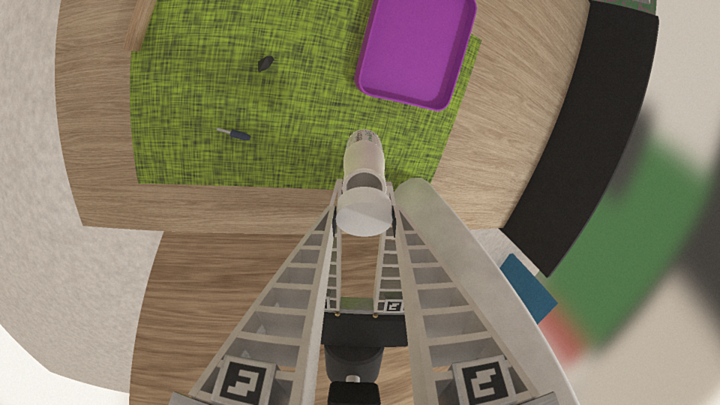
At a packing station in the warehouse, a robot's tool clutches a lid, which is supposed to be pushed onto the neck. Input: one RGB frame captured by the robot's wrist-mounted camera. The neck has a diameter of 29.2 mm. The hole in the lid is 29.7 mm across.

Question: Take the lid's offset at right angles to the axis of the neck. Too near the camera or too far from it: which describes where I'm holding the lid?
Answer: Too far from it.

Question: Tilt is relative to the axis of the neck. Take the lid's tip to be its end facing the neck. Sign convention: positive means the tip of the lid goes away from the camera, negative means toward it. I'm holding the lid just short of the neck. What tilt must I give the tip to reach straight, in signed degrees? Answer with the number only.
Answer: 21
